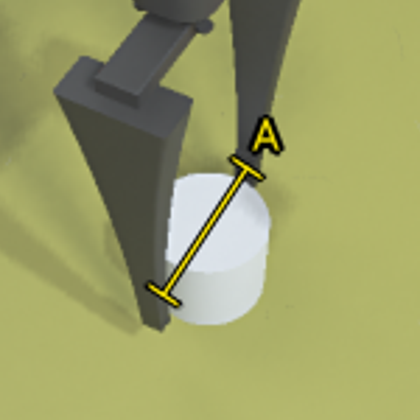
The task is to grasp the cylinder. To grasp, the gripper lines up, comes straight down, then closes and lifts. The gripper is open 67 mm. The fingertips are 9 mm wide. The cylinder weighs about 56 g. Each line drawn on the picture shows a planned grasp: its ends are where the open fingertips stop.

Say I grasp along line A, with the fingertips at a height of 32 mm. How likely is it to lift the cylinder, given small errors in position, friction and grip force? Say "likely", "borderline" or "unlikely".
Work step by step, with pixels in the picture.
Open fingertips: (163, 294) and (246, 168)
Way in: clear.
The fingers overlap it by 5 mm from their tips.
Width at the pads: 45 mm
Once gripped, the pads press on it head-on.
Weight: about 56 g
Center of mass: (208, 250), 1 mm horizontally from the middle of where it's gripped
The pads can hold that.
Answer: likely
